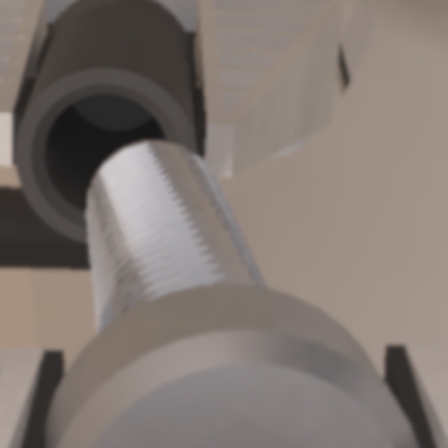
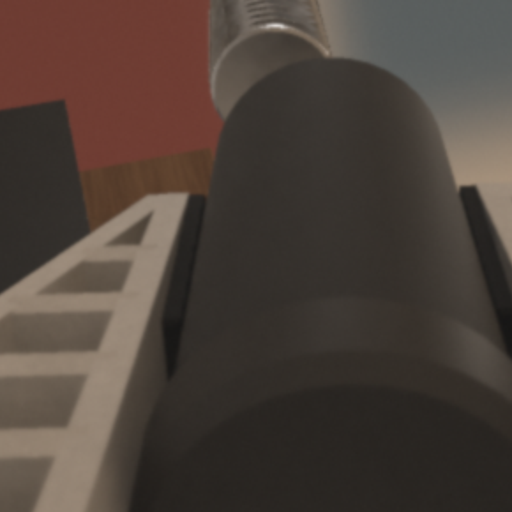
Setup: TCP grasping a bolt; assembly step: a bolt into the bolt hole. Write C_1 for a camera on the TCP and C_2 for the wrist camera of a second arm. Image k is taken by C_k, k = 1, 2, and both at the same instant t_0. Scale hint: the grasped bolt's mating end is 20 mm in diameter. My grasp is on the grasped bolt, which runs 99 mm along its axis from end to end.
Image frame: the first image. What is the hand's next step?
Swing the bolt's back end 4° left and 3° away from the camera, pivoting on its tip. Shift the bolt 7.8 mm left and 1.6 mm away from the camera. Then push it straight in.
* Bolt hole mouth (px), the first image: [106, 159]
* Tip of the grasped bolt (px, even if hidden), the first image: [154, 205]
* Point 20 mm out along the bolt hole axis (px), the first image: [101, 195]
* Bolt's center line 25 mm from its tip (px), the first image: [167, 254]
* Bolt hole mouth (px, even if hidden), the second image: [330, 167]
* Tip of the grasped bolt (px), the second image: [274, 88]
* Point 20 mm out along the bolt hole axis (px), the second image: [327, 113]
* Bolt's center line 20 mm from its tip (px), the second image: [268, 43]
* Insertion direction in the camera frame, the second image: [0.00, 0.43, -0.90]
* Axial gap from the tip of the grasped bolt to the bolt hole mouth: 27.8 mm
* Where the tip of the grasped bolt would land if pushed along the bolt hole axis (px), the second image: [269, 159]
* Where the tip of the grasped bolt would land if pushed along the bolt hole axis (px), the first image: [154, 153]
